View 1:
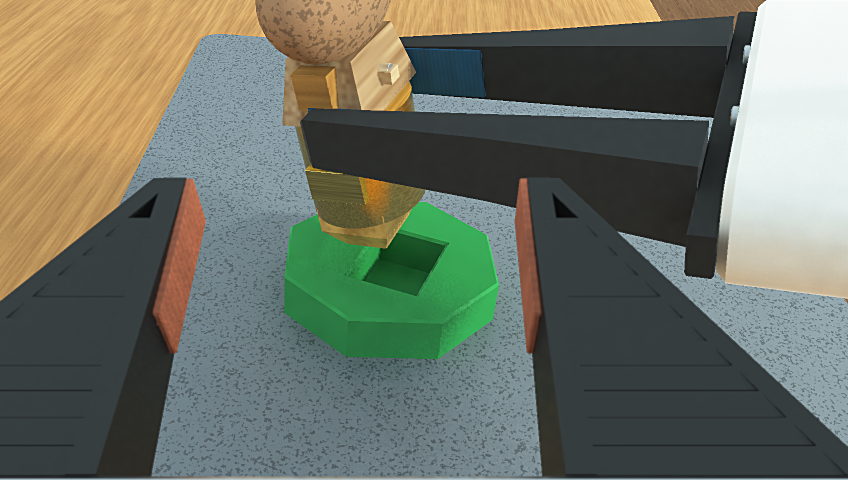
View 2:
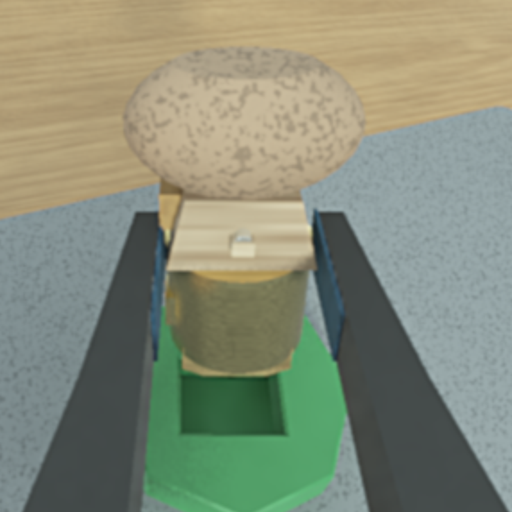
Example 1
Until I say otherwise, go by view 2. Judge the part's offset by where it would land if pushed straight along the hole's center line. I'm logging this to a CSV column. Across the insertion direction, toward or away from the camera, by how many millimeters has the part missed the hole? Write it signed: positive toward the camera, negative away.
-8
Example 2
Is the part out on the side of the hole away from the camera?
Yes
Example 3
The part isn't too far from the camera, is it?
Yes, it is.
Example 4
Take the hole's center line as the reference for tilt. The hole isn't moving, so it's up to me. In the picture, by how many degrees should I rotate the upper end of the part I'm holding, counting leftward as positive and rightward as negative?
-9°
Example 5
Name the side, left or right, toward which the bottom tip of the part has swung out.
right
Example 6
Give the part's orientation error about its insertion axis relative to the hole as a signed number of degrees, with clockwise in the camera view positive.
3°
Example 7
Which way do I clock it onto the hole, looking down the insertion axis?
Counterclockwise
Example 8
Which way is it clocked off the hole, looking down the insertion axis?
Clockwise
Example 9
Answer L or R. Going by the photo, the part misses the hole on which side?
L
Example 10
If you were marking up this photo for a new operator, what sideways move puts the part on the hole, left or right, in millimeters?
Right, 3 mm
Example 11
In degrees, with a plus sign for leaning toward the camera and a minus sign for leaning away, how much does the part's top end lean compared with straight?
-9°
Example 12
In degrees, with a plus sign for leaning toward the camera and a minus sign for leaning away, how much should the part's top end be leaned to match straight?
+9°
